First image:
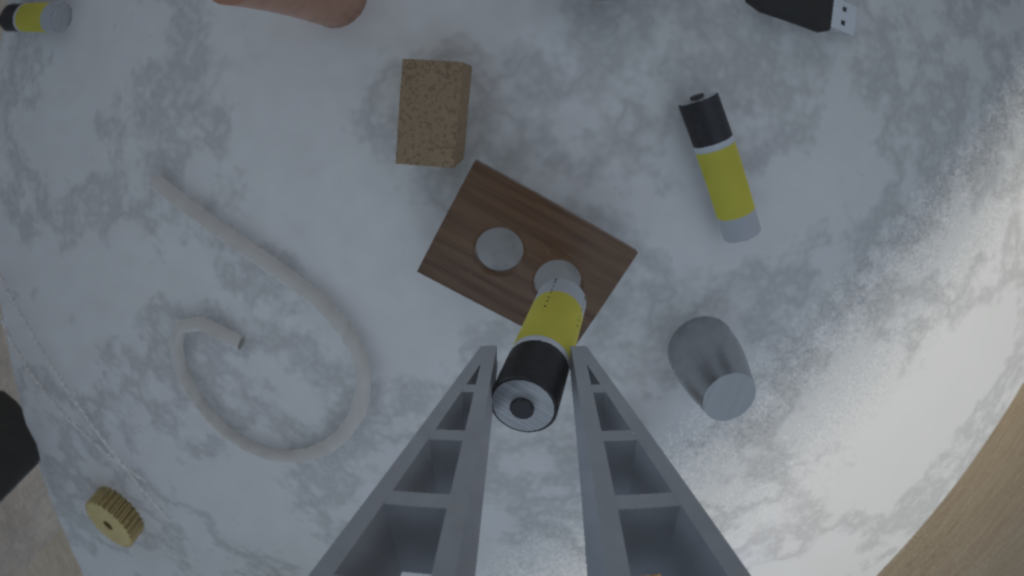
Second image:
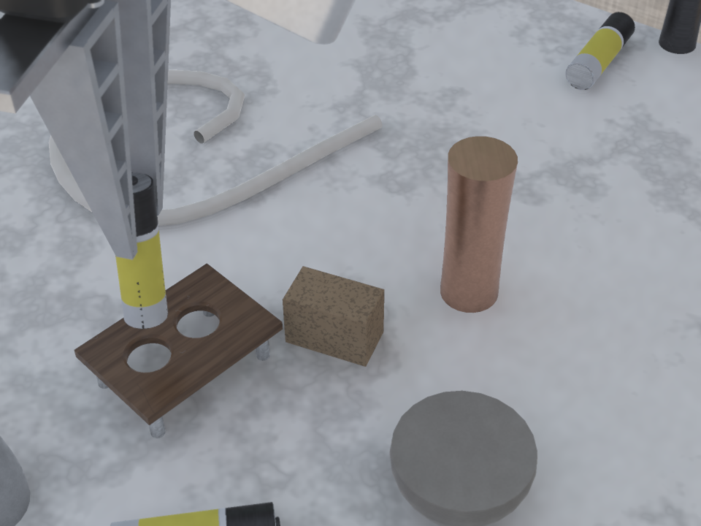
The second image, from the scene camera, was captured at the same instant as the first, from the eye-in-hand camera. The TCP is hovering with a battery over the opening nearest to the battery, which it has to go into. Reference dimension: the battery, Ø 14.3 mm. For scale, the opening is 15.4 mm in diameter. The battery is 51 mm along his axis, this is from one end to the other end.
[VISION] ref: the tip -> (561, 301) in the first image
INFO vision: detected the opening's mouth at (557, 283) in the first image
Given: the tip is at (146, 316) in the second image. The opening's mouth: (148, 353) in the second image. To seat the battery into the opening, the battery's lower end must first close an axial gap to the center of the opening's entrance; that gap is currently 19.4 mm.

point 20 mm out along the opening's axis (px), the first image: (560, 308)
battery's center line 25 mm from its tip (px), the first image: (545, 344)
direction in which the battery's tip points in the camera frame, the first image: [0.25, -0.39, 0.89]
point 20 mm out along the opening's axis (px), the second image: (139, 313)
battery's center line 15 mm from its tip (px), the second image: (141, 278)
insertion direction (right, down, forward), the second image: [0.01, 0.71, 0.71]
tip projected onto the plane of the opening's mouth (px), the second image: (153, 354)
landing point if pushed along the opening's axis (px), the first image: (558, 277)

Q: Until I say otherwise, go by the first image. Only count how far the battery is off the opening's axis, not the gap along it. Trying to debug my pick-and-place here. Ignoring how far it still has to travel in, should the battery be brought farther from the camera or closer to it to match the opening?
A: Farther

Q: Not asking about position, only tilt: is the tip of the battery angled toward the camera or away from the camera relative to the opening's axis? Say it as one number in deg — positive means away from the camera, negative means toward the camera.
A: -1.0

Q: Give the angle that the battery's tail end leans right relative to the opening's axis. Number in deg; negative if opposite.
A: -11.9

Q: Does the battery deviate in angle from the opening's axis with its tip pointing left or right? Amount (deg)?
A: 11.9° right

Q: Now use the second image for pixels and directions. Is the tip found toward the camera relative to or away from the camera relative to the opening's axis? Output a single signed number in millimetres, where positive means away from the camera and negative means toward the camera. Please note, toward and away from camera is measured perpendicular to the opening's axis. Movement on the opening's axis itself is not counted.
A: -1.3
